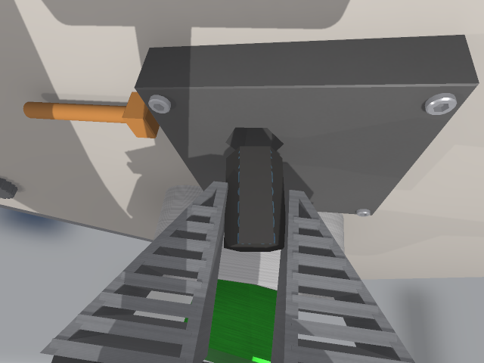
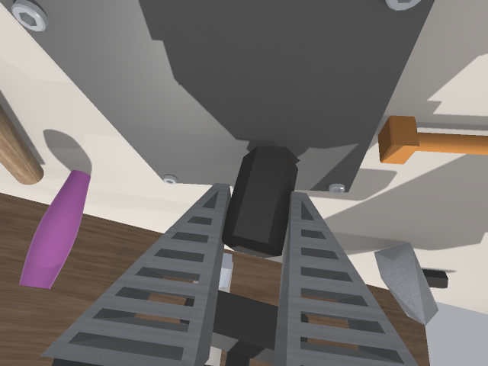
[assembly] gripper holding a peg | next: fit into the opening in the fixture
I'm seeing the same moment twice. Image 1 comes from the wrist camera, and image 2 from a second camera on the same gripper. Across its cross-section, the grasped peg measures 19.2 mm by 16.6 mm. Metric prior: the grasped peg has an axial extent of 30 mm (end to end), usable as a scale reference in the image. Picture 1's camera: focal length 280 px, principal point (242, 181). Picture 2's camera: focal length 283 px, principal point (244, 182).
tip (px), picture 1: (254, 158)
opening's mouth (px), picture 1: (254, 143)
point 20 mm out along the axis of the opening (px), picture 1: (247, 198)
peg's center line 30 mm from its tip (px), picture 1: (255, 247)
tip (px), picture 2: (270, 162)
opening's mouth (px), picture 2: (272, 159)
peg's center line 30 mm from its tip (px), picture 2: (249, 246)
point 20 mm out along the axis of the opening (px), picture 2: (266, 211)
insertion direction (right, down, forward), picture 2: [0.13, -0.90, 0.42]
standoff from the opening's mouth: 4 mm
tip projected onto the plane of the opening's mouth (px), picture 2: (271, 153)
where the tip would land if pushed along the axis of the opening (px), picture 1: (255, 149)

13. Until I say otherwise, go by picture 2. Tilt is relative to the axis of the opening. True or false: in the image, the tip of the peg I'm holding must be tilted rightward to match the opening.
False

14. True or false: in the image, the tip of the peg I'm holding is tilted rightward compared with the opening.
True

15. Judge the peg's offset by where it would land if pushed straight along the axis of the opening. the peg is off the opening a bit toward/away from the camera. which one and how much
toward, 4 mm

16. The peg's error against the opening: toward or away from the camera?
Toward

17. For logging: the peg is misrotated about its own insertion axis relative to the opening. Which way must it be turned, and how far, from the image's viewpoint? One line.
counterclockwise 8.1 degrees

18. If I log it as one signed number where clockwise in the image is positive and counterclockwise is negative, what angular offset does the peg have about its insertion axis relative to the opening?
8.1°

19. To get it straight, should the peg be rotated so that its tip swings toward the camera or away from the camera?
Toward the camera

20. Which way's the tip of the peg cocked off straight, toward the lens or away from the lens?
Away

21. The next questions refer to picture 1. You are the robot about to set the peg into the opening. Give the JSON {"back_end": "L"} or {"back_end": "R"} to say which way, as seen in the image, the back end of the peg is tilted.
{"back_end": "R"}

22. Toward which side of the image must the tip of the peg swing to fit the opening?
Right

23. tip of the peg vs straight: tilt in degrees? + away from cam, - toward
-3.0°

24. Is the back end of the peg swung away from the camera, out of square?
Yes
